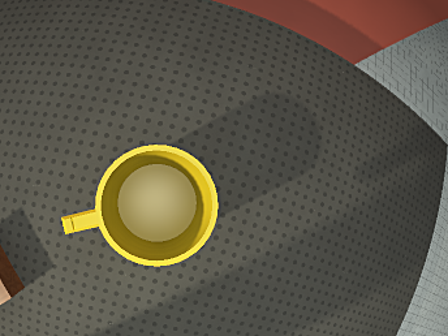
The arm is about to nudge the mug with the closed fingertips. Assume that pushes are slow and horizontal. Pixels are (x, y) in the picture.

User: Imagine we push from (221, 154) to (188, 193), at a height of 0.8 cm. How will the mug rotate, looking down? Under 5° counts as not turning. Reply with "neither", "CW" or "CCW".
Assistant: CW
